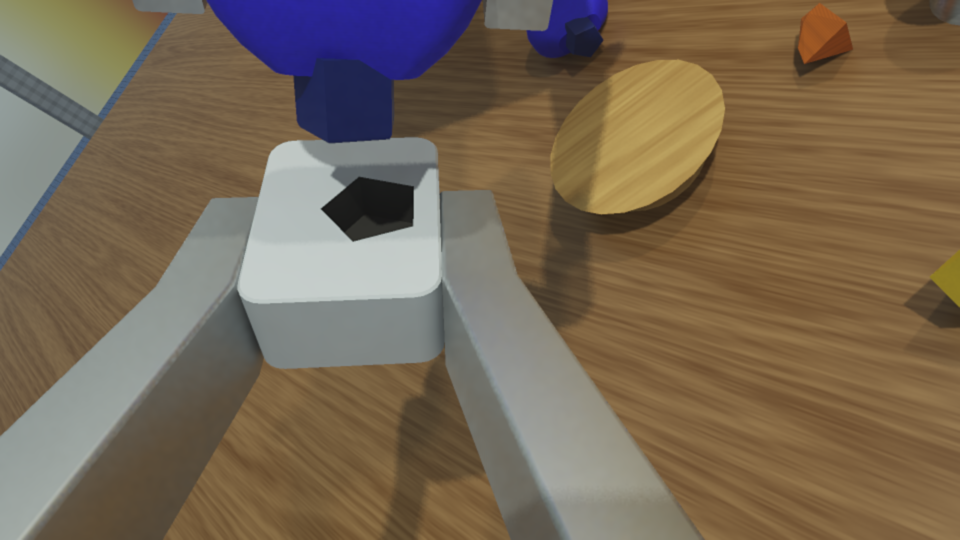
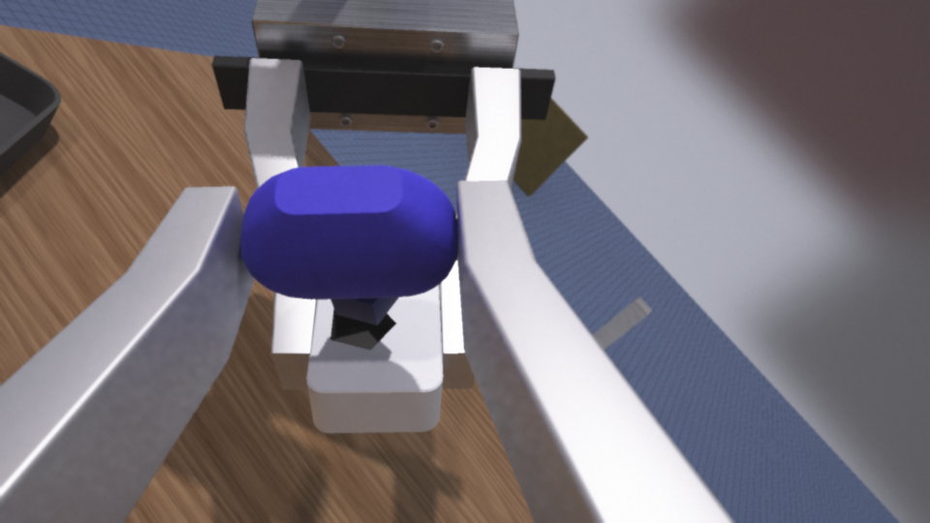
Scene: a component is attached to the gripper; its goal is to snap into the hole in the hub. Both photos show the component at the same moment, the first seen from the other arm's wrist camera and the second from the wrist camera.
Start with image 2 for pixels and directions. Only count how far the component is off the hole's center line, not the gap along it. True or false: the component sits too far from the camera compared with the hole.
False
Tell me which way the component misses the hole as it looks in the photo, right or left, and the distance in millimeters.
Right, 1.8 millimeters
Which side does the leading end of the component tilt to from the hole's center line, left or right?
right
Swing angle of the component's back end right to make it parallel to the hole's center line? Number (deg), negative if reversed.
5
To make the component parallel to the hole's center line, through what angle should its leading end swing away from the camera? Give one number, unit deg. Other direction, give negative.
-17
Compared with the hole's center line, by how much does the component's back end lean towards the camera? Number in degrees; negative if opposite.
17
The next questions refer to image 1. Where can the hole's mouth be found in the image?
(372, 207)
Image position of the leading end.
(350, 128)
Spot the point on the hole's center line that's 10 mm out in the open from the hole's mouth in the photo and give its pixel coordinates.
(365, 161)
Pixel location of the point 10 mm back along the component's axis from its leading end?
(348, 66)
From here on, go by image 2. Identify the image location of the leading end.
(367, 295)
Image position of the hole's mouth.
(361, 323)
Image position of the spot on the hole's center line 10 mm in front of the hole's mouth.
(359, 296)
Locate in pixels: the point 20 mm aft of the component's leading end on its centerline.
(356, 254)
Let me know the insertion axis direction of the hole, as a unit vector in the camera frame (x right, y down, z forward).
[-0.07, 0.72, 0.69]
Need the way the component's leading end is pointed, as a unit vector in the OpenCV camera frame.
[-0.02, 0.47, 0.88]
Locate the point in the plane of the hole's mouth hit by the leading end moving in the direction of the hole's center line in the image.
(368, 333)
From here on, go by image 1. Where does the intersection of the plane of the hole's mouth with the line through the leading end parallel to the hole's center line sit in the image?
(360, 195)
